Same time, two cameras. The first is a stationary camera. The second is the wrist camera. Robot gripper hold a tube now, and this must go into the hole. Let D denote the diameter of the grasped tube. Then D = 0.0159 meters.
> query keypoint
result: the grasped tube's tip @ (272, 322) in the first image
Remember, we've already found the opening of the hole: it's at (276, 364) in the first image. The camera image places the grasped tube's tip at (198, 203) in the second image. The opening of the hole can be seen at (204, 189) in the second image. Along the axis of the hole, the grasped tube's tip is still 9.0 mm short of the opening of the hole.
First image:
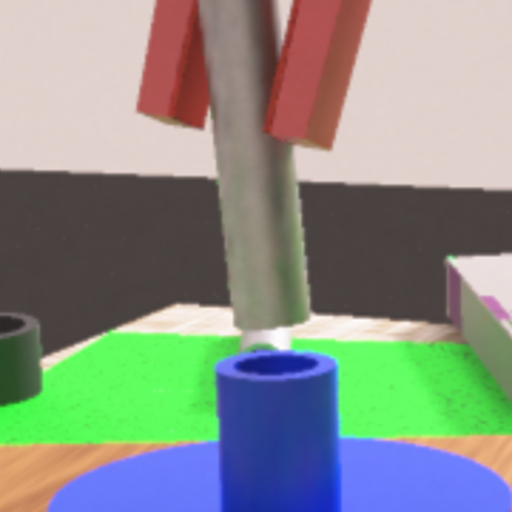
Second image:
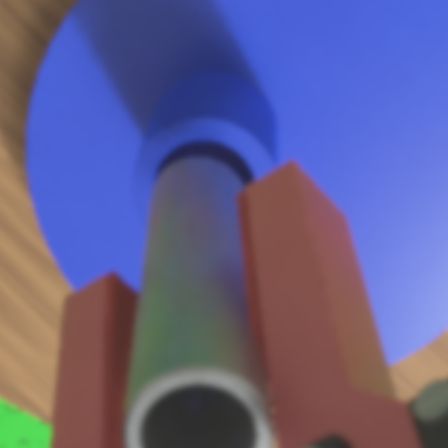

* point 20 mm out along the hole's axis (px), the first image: (272, 268)
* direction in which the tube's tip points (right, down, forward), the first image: [0.11, 0.97, 0.23]
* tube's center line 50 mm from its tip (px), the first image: (246, 76)
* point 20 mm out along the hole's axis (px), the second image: (196, 230)

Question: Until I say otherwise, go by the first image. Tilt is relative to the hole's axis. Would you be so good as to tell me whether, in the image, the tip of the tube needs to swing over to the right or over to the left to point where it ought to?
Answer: It needs to swing 4° over to the left.

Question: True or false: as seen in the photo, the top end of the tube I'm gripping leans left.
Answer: True

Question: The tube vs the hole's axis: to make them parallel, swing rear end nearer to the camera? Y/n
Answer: yes

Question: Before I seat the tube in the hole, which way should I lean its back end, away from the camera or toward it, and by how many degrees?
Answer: Toward the camera, by 2 degrees.
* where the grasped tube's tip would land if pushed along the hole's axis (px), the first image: (274, 365)
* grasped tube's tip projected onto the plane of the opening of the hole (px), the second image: (201, 186)
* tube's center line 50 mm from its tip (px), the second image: (198, 316)
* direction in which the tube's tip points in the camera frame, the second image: [0.04, -0.13, 0.99]
